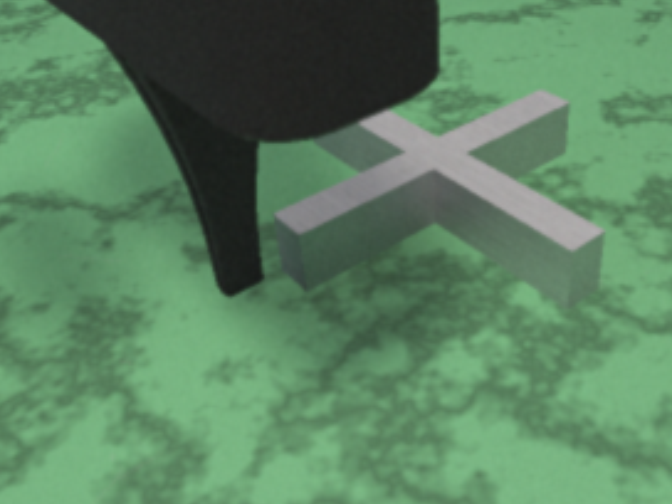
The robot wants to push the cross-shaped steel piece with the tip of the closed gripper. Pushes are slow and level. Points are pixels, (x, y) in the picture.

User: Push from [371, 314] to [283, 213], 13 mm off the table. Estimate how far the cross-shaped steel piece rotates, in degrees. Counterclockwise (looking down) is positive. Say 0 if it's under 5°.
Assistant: -21
